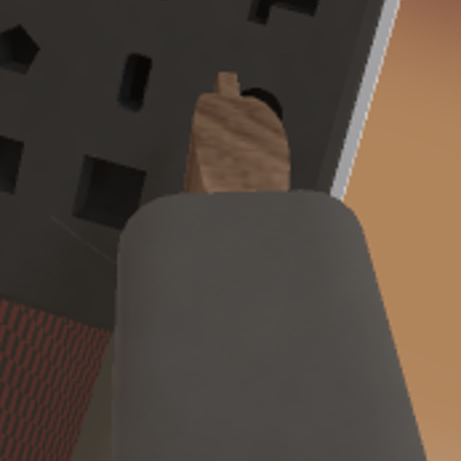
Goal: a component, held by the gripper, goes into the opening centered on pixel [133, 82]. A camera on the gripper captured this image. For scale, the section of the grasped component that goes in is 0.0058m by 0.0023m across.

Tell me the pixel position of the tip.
(223,96)
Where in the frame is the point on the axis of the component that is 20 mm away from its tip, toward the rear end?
(232,173)
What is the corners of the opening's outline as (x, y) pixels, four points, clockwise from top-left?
(127,52), (151,58), (139,112), (115,105)
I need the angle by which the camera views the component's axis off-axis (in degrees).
22 degrees
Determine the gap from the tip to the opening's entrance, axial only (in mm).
12 mm
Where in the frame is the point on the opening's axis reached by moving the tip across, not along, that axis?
(109,95)
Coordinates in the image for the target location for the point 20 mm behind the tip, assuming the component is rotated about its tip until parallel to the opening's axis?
(188,122)
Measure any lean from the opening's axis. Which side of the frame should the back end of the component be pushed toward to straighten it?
Left
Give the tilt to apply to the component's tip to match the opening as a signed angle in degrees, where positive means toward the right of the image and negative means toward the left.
+12°
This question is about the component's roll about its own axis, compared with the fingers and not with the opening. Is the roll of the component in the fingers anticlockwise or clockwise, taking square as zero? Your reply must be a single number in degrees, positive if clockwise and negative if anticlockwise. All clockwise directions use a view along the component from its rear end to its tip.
8
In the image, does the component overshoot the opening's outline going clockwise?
No.
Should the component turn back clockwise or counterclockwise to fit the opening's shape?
clockwise
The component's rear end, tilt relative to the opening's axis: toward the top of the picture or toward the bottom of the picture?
Down
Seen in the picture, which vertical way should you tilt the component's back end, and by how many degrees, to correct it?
Up, 15°
